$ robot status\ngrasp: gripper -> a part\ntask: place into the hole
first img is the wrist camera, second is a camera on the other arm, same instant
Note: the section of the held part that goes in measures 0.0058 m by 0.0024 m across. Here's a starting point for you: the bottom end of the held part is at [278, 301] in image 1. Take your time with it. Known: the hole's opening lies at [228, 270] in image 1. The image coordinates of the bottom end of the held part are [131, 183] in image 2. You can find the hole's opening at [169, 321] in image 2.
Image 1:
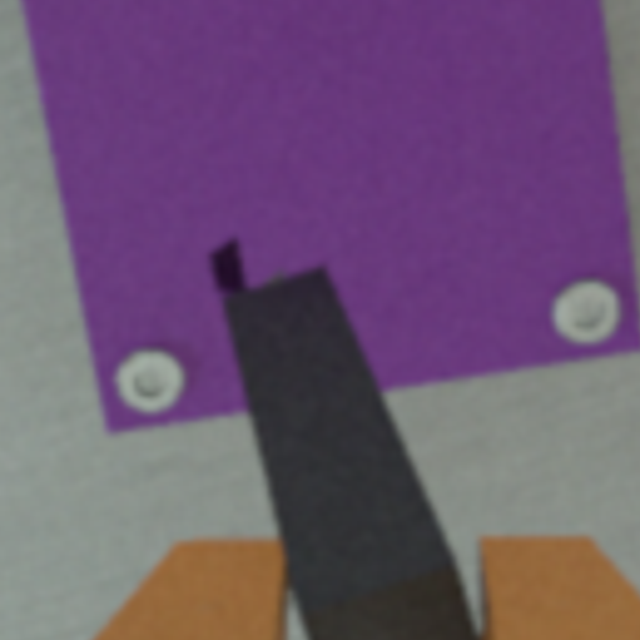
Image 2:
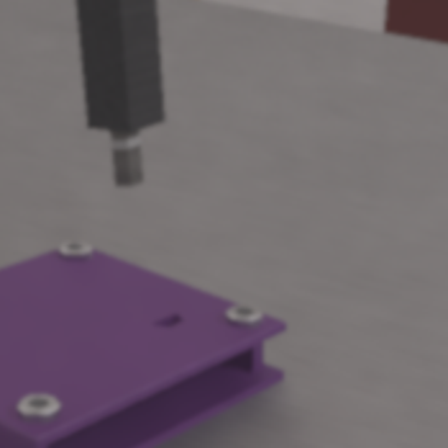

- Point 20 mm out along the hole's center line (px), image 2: [170, 214]
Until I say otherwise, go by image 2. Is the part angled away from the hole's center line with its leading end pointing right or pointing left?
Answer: Right
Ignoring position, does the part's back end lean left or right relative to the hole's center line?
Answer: Left
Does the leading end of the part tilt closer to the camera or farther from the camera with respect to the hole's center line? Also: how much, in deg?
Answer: Closer, 4°
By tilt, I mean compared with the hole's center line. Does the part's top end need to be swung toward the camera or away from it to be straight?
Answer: The top end needs to be swung toward the camera.
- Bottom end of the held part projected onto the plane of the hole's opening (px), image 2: [132, 317]
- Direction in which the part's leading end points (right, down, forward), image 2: [0.01, 0.91, 0.42]
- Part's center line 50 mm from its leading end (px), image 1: [352, 518]
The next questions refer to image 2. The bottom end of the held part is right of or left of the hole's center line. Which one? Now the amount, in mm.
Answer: Left, 6.6 mm
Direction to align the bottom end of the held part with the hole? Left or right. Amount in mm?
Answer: Right, 6.6 mm
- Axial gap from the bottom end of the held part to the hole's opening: 24.7 mm
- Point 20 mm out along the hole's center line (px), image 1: [221, 333]
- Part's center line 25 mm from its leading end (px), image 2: [119, 31]
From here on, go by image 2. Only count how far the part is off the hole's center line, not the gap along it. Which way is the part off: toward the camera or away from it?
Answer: Away from the camera, 1.4 mm.
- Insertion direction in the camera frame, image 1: [-0.04, -0.26, 0.97]
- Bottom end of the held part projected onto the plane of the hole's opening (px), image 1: [280, 226]
